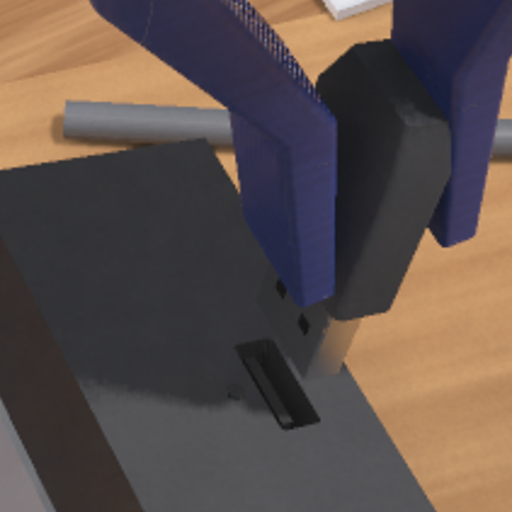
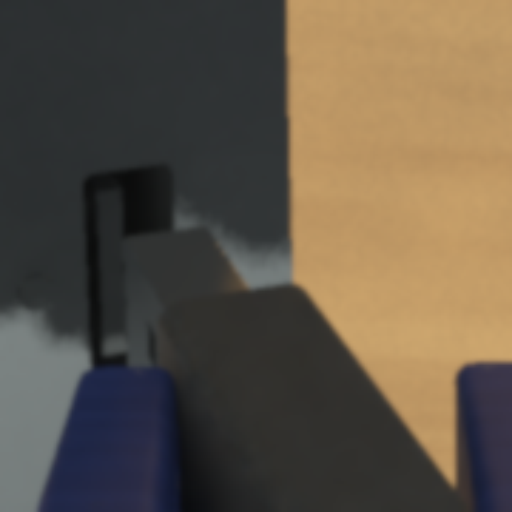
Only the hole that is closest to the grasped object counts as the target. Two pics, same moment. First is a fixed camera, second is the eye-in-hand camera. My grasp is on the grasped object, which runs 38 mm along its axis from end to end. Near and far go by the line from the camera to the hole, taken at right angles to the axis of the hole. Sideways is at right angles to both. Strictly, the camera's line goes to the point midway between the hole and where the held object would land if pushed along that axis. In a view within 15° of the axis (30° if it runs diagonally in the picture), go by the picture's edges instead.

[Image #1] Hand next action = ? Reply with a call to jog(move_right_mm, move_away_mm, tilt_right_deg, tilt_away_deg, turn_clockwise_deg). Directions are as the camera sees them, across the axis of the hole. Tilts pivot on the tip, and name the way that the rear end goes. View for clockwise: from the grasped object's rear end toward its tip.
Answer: jog(0.0, 0.0, 0, 0, 0)
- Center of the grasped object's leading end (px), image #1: (296, 337)
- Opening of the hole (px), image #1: (276, 383)
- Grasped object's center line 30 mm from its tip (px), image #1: (376, 140)
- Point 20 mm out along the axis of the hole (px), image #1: (327, 261)
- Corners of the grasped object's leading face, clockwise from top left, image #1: (254, 300), (289, 293), (339, 374), (303, 383)
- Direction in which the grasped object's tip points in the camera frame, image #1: [-0.27, 0.73, 0.63]
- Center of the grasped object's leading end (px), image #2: (169, 338)
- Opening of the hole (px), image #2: (131, 276)
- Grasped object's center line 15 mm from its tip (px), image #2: (254, 484)
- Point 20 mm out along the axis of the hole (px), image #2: (236, 454)
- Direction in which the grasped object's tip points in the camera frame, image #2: [-0.28, -0.19, 0.94]
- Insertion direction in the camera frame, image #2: [-0.28, -0.18, 0.94]
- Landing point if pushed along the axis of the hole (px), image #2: (132, 276)
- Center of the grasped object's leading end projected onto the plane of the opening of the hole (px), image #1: (277, 383)
